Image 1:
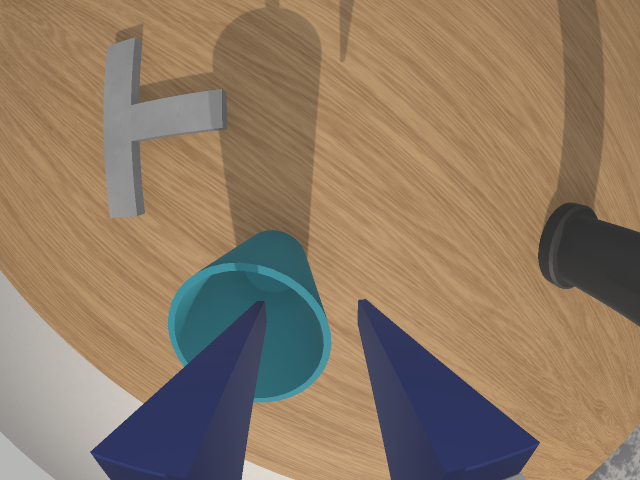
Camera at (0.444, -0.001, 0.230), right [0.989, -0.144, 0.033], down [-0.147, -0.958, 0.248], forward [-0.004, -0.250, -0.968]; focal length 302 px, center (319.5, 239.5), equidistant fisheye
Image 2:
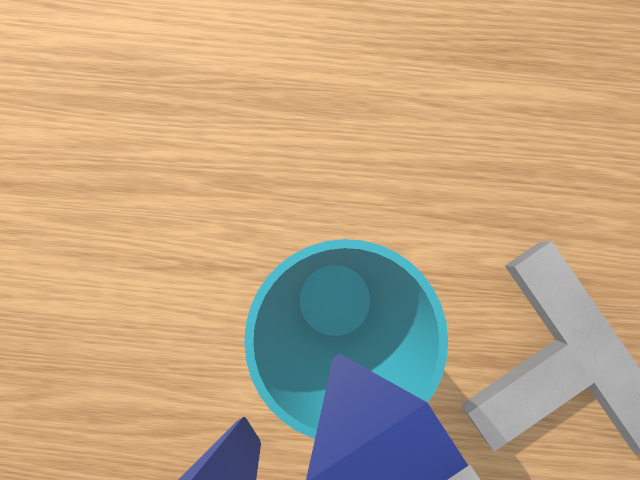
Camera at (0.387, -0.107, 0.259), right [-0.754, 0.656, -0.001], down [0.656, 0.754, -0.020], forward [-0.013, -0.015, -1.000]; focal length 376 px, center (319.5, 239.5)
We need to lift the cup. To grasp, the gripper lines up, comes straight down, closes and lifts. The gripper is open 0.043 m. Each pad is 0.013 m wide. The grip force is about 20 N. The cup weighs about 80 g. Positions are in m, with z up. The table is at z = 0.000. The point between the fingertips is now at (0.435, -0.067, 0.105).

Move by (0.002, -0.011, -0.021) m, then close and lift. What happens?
It's held firmly, and lifts cleanly.
